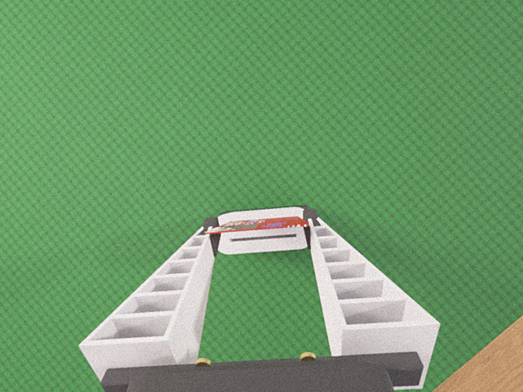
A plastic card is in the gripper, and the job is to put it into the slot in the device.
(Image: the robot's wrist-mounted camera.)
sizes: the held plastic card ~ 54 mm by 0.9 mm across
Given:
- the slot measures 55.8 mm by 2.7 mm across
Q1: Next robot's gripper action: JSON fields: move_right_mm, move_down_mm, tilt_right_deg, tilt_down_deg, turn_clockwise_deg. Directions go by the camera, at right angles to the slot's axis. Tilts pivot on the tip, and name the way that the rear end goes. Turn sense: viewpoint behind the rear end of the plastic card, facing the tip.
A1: {"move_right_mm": -1.6, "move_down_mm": 16.4, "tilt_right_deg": 0, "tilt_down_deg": 0, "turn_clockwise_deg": 0}
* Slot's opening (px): (262, 238)
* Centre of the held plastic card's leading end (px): (264, 219)
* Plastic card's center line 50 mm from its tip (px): (260, 223)
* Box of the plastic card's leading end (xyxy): [232, 215, 296, 222]
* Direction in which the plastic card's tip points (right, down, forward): [0.05, 0.02, 1.00]

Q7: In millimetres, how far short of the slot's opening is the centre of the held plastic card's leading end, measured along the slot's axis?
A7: Unclear when looking along the axis: probably 3 to 29 mm. A look from the side would settle it.
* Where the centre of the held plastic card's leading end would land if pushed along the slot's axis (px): (264, 218)
